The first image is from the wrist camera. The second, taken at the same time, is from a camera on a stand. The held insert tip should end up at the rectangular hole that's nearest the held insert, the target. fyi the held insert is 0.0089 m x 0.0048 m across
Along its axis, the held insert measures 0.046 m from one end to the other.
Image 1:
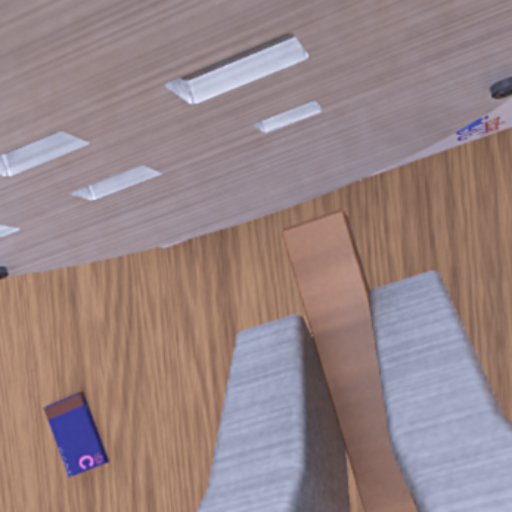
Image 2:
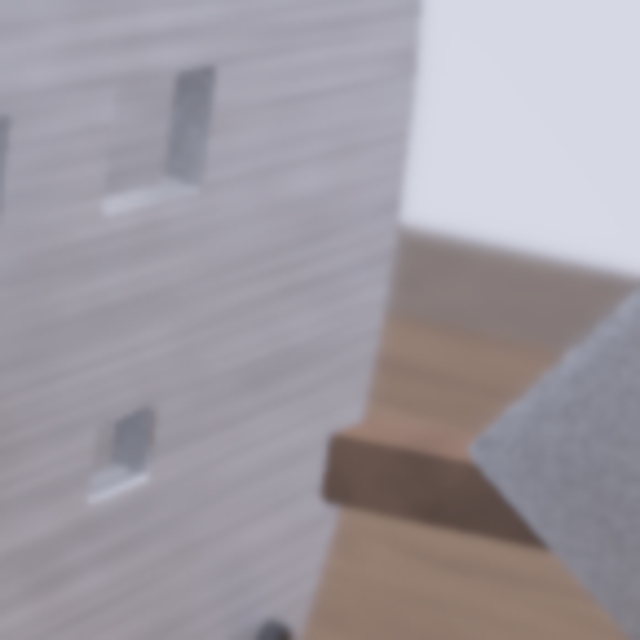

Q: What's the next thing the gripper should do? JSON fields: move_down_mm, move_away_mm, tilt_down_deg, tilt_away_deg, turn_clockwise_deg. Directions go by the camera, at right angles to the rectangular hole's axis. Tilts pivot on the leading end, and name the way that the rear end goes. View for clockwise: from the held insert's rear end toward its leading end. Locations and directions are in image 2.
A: {"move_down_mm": 2.9, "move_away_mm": 0.6, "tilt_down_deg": 0, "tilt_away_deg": -1, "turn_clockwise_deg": -3}
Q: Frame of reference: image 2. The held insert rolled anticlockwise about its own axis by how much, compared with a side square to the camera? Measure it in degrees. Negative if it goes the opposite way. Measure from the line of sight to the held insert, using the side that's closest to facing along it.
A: 12
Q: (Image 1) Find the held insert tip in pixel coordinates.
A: (313, 220)
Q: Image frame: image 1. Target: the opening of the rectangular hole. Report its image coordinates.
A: (287, 117)
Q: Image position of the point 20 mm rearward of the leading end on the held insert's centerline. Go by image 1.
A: (355, 359)
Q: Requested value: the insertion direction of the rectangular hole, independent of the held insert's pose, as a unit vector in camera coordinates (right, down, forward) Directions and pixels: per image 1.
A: [-0.27, -0.96, 0.01]
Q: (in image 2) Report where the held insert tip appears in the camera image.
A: (346, 457)
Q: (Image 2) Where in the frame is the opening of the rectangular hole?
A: (123, 452)
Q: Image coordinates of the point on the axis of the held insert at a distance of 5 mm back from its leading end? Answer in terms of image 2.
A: (418, 472)
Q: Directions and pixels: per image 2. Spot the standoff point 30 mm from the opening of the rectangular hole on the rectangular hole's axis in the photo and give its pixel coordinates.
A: (550, 548)
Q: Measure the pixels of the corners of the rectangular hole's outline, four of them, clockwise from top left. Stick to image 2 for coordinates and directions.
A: (98, 428), (156, 406), (148, 475), (89, 500)
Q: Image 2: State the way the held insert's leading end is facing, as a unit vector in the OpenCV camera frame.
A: [-0.87, -0.23, 0.45]
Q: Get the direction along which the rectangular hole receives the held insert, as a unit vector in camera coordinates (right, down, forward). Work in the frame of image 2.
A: [-0.86, -0.24, 0.46]
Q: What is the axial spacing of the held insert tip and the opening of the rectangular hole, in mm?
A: 15.6
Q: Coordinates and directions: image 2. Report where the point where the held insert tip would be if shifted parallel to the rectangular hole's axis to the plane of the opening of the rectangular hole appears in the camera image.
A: (129, 410)
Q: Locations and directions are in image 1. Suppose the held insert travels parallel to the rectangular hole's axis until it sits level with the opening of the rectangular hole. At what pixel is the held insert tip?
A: (283, 112)
